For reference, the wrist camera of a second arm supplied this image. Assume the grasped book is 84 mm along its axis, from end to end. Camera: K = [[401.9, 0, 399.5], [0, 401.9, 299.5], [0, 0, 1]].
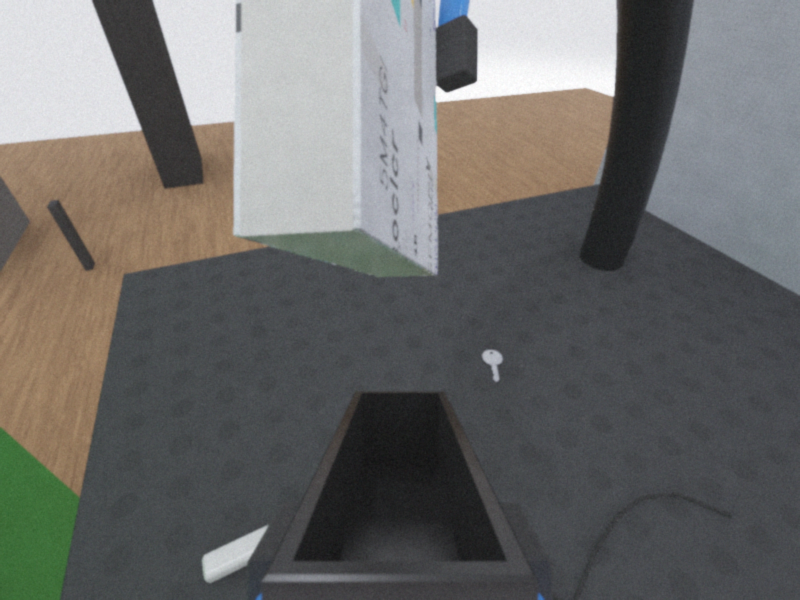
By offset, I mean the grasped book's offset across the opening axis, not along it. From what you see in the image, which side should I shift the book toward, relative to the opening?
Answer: The right
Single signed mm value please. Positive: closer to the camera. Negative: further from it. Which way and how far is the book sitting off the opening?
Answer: -12.4
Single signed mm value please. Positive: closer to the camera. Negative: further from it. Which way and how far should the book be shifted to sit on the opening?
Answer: 12.4
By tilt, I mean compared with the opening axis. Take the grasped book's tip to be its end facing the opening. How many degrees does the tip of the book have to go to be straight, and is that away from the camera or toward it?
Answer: 2°, away from the camera
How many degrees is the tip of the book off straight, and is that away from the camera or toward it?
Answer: 2°, toward the camera
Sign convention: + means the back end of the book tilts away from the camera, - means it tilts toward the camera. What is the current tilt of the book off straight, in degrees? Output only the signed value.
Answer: +2
